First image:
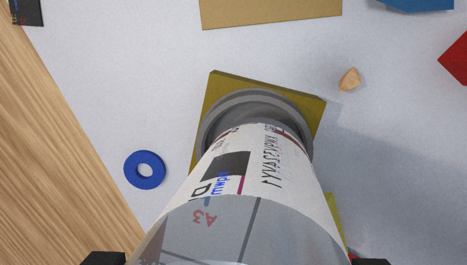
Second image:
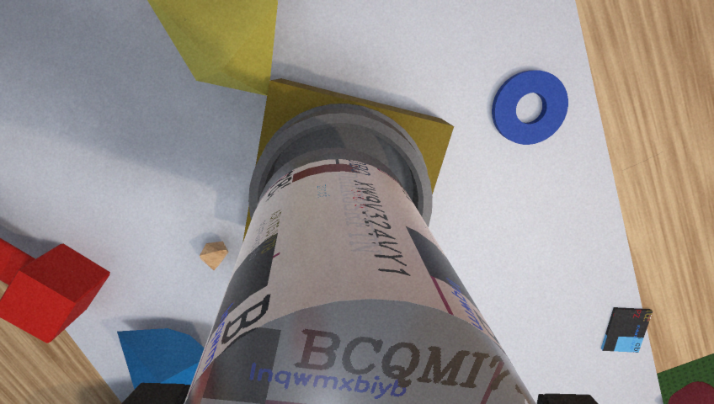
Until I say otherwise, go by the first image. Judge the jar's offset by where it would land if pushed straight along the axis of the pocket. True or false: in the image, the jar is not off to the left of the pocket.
True
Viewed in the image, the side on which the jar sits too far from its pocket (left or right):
Right
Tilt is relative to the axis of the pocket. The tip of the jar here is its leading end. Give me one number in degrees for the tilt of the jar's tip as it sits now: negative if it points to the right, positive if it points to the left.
-5.0°
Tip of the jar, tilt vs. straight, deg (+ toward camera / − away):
-3.1°
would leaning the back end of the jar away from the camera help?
yes
